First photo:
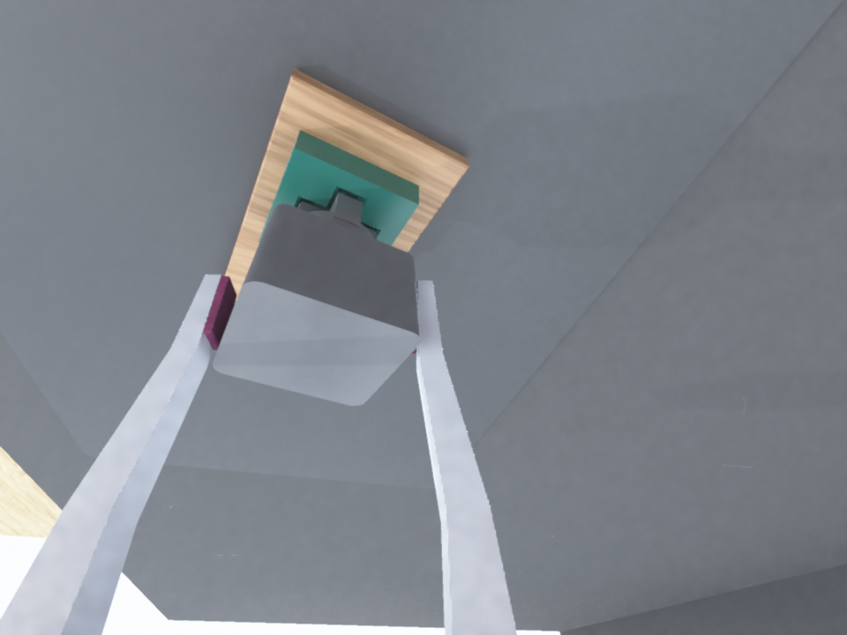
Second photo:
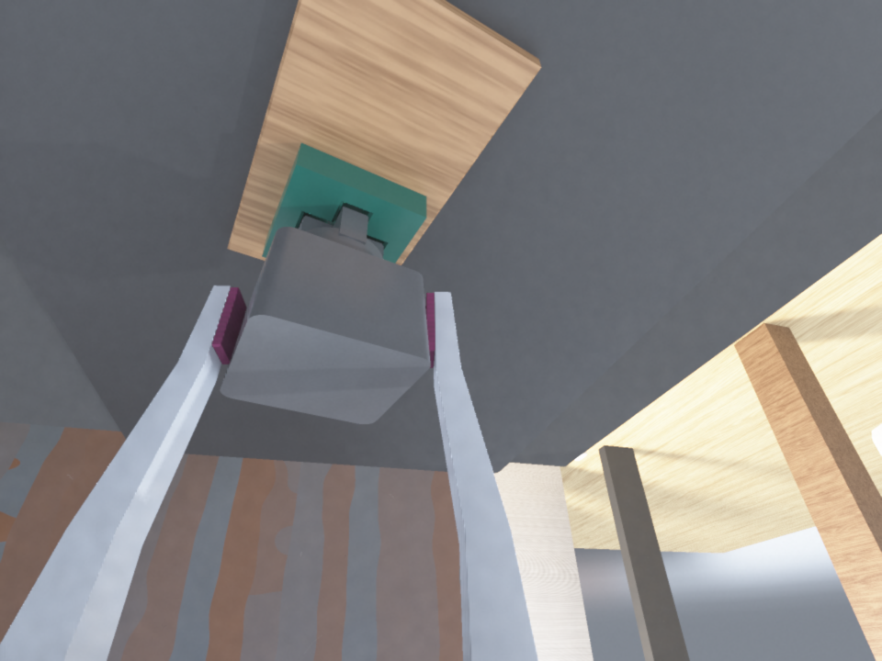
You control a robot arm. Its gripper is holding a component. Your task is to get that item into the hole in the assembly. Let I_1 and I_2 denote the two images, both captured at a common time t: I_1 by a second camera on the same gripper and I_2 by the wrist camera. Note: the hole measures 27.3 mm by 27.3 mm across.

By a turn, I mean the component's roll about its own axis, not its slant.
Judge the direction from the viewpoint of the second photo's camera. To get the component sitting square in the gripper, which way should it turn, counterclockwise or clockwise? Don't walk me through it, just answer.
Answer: Counterclockwise
